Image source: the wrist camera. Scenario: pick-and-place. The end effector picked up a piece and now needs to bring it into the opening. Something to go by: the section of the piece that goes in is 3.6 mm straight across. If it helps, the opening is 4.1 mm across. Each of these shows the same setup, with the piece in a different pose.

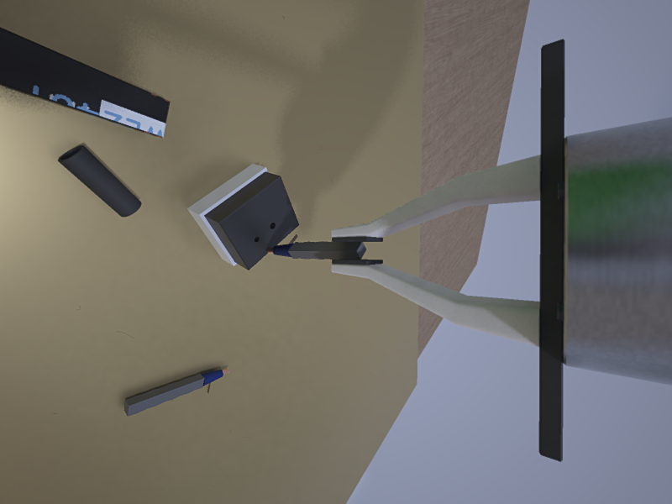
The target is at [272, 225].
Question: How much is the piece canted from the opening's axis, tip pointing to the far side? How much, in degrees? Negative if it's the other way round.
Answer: 6.5
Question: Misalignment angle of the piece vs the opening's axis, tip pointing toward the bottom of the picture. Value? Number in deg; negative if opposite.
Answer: 17.8
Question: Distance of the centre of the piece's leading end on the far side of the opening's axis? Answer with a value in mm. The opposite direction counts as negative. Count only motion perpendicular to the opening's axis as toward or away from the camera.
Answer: 4.6

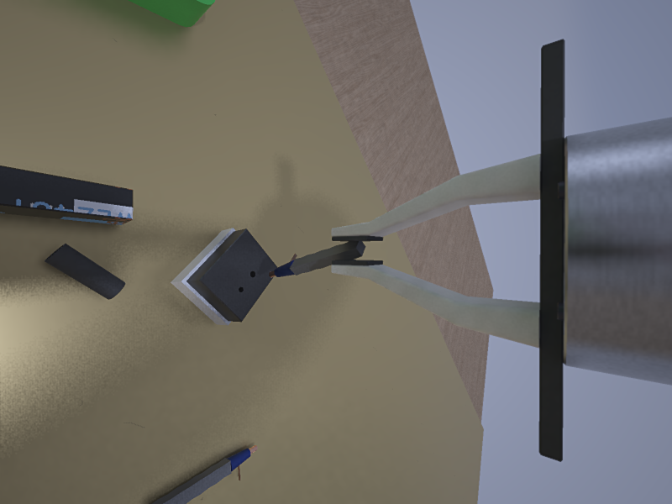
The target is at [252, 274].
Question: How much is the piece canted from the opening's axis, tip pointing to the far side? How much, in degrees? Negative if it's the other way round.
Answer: 0.0
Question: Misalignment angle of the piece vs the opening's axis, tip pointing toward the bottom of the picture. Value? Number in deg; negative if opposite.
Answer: 7.9
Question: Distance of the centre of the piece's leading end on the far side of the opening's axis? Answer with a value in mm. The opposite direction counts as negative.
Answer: 0.2

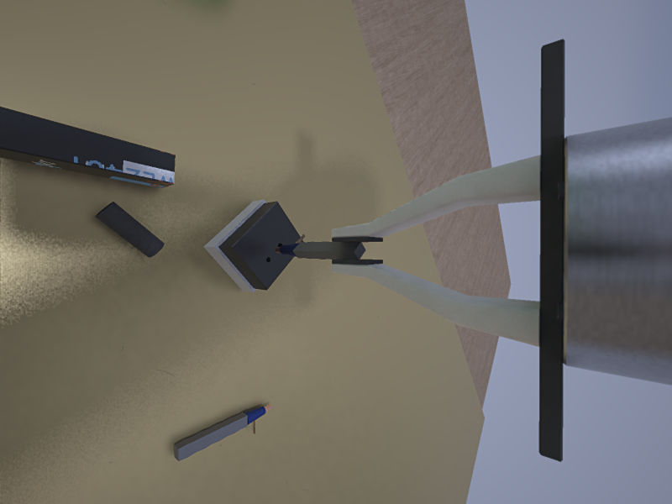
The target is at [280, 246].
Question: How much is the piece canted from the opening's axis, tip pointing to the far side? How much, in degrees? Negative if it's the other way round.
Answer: 3.5
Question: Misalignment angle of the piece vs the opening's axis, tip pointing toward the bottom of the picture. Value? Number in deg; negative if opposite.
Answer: -0.3
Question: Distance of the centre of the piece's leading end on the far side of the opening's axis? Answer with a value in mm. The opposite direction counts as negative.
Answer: -8.3

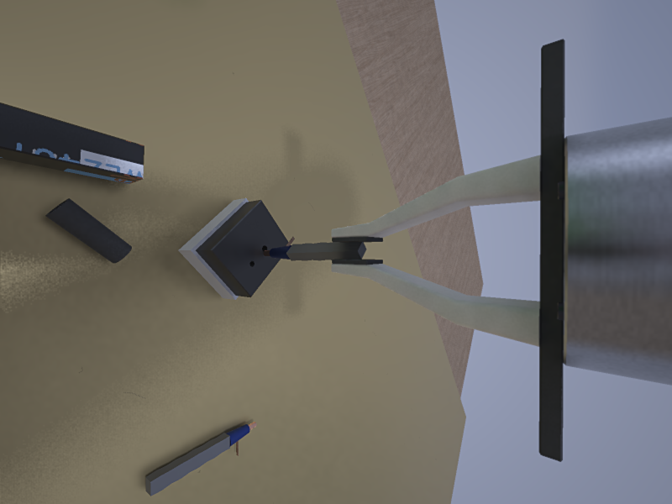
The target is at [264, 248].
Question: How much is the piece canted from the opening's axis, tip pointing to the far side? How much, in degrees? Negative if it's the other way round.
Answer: -1.9
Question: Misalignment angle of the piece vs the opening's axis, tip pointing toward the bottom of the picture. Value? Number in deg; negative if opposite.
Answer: 1.1
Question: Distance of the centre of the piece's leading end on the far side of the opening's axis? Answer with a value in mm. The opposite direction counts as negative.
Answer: -1.0

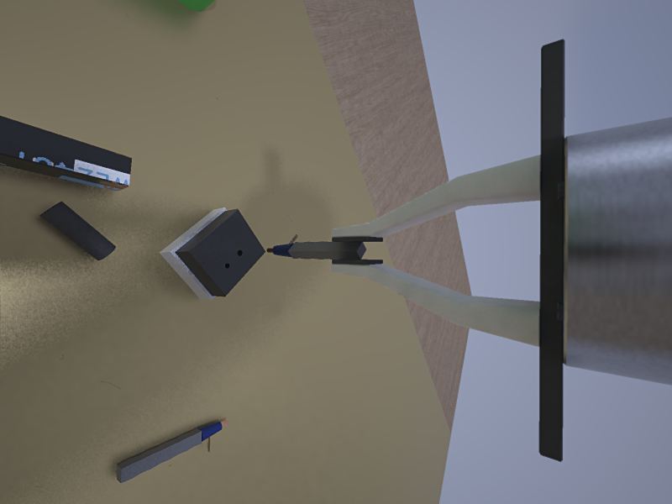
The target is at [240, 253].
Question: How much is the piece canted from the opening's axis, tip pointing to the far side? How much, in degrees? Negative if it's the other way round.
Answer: 2.7
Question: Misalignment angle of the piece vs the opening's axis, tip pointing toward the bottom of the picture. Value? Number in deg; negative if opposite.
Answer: -2.5
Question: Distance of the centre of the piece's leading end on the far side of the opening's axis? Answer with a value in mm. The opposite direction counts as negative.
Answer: -1.0

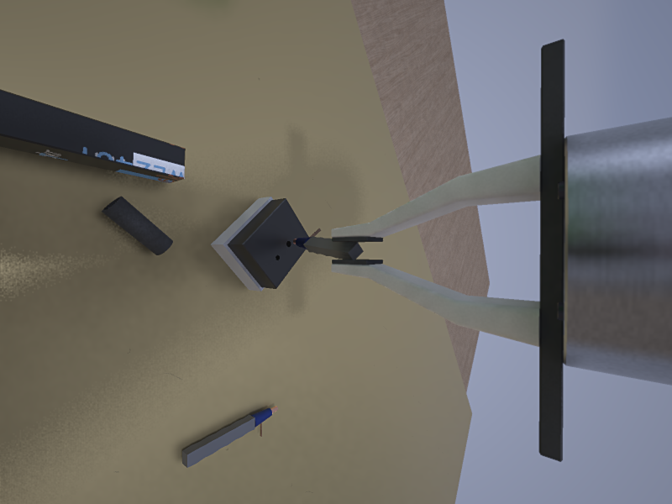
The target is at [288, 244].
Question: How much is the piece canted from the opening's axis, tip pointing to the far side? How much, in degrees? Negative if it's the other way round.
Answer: 20.4
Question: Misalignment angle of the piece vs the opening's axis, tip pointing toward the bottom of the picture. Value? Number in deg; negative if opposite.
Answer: -4.9
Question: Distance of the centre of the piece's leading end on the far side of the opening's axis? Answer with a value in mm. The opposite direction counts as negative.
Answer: 2.8

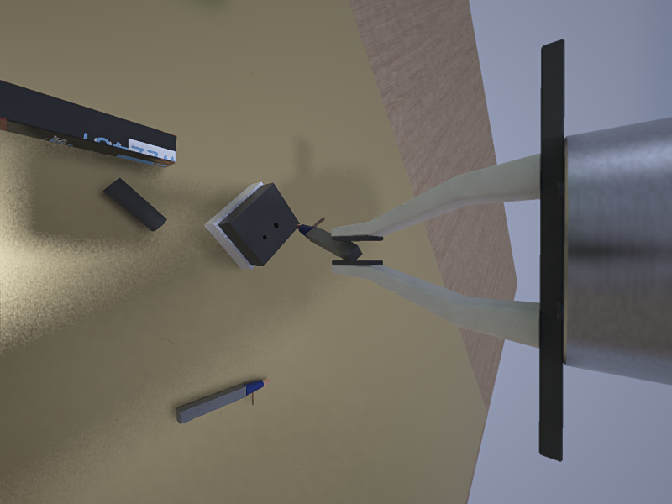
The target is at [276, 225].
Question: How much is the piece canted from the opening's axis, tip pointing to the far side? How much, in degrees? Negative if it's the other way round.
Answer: 19.4
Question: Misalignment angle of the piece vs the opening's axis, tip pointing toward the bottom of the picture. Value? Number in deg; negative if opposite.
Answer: -12.8
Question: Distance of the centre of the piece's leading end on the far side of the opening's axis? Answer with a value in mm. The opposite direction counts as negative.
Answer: 0.2

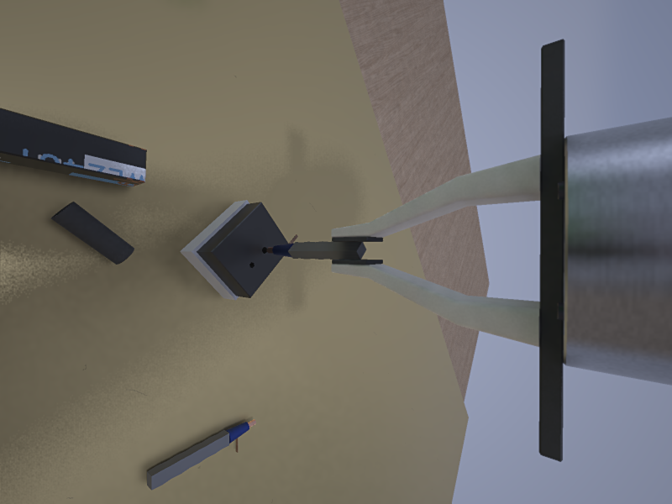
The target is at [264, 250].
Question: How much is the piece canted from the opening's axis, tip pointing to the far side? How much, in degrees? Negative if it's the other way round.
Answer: 0.0
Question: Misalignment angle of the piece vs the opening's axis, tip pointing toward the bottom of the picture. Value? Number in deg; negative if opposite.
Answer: 0.0
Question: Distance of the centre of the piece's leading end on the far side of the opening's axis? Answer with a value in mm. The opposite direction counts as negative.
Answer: 0.0
